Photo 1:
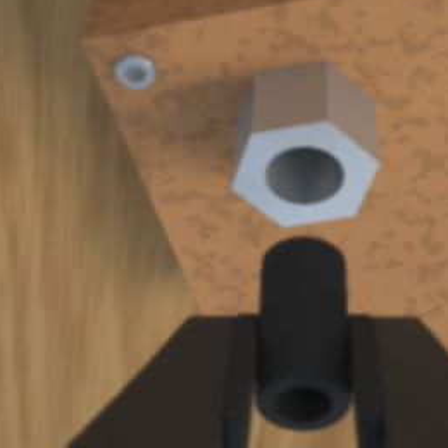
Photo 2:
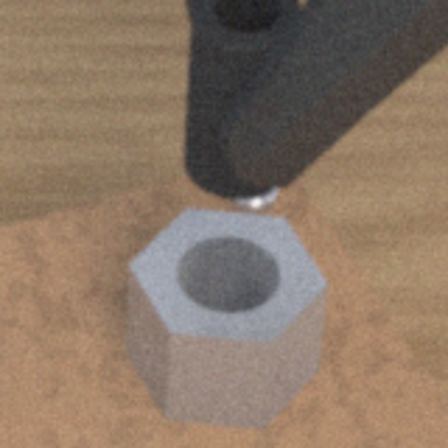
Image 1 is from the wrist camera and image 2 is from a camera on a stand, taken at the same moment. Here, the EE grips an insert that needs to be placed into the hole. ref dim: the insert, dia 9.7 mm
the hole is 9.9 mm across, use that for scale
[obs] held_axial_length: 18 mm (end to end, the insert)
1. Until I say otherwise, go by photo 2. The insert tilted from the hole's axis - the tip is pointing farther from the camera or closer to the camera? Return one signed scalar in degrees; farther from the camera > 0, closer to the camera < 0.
0.3

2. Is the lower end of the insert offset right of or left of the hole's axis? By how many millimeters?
0.0 mm

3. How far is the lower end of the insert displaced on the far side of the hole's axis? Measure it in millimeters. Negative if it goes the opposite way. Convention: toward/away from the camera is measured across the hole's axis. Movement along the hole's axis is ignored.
0.1

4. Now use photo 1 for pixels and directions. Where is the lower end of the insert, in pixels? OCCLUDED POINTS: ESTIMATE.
(303, 265)

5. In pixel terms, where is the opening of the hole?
(304, 176)

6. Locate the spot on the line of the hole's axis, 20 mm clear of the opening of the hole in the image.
(303, 304)

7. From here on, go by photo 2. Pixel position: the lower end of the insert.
(236, 161)

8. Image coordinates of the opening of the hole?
(228, 274)

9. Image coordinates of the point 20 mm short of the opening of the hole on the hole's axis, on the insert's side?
(239, 117)

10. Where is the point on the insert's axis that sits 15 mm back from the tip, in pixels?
(245, 36)

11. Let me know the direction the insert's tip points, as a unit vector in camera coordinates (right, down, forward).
[-0.03, 0.56, 0.82]

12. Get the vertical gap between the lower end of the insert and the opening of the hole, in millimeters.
14.5 mm

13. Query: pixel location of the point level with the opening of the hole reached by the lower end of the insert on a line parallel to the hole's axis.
(228, 274)

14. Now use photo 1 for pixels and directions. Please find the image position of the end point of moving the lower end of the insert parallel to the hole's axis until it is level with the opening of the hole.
(304, 176)
